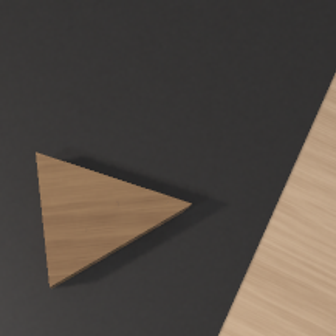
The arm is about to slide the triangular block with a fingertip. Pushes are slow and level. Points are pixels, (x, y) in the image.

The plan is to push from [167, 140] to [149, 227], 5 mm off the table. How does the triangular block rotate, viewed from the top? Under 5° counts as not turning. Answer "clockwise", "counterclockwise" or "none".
clockwise
